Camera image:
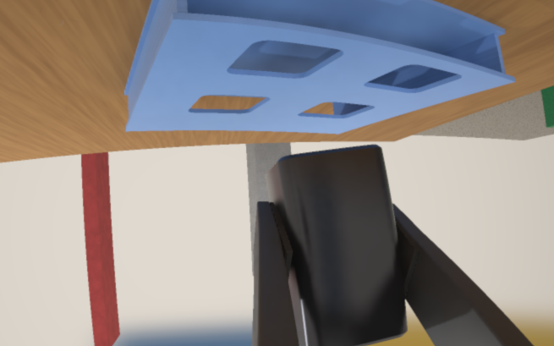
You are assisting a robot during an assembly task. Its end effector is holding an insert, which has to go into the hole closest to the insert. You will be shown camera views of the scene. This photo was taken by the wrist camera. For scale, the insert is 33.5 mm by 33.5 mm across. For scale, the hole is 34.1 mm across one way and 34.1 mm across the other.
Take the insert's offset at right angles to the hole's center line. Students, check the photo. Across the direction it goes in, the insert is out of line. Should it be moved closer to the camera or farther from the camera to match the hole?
Farther

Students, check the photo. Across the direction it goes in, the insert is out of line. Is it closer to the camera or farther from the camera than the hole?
Closer

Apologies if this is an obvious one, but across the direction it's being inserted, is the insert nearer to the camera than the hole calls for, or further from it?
nearer

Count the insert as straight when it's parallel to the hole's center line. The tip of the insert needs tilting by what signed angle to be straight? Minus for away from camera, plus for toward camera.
+2°

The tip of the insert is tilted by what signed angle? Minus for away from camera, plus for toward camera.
-2°

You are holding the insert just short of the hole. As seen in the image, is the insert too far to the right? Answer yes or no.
Yes

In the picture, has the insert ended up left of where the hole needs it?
No

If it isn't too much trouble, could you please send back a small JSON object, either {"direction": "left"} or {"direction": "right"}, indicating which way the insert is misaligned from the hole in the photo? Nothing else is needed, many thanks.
{"direction": "right"}

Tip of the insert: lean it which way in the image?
Right

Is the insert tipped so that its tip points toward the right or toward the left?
Its tip points toward the left.

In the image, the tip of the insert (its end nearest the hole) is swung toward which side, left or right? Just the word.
left
